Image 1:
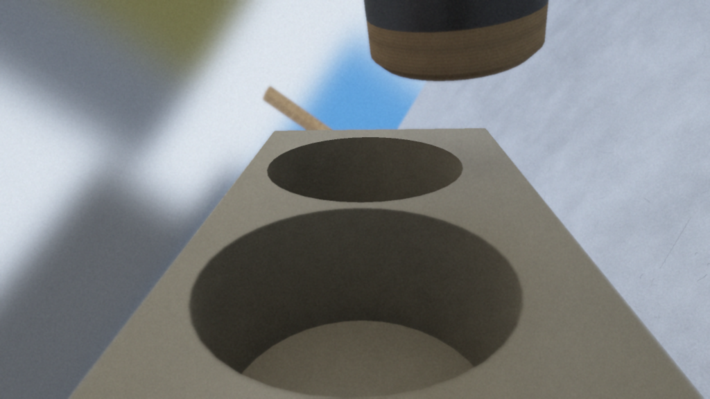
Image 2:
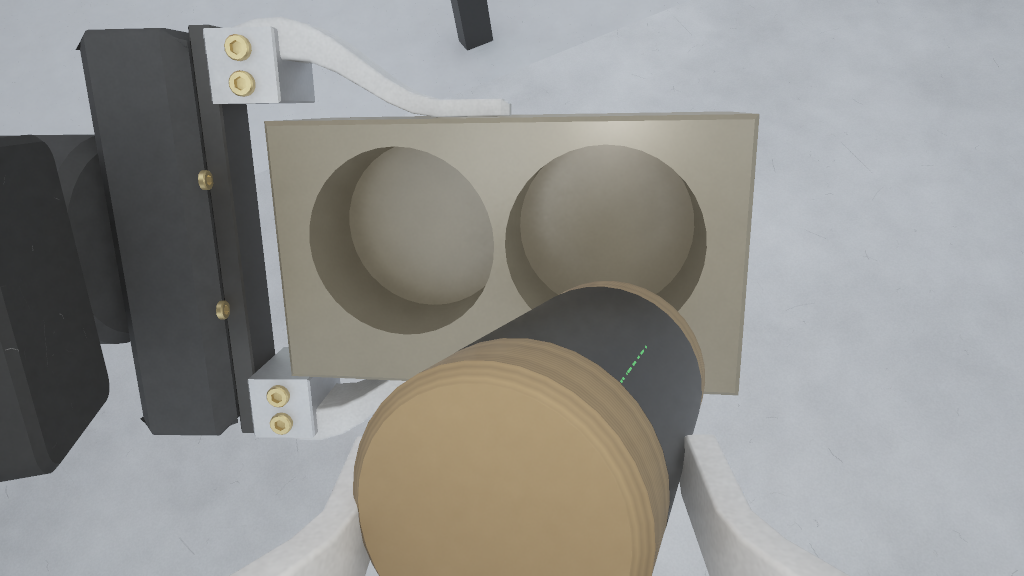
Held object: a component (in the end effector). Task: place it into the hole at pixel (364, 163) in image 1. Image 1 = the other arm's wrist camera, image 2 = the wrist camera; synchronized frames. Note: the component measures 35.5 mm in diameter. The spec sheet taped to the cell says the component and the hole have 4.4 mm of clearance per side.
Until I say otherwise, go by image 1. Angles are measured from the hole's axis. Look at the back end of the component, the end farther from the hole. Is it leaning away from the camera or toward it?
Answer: Toward it
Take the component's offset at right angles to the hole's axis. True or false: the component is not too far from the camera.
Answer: False
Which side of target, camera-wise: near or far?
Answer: Far.
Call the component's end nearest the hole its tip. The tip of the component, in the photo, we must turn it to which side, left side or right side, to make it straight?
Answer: left
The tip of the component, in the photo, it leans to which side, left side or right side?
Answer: right
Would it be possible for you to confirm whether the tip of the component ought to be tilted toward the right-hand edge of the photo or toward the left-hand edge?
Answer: It ought to be tilted toward the left-hand edge.
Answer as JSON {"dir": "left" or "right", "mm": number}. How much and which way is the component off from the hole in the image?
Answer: {"dir": "right", "mm": 19.2}
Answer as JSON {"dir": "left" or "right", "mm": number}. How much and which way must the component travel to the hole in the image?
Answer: {"dir": "left", "mm": 19.2}
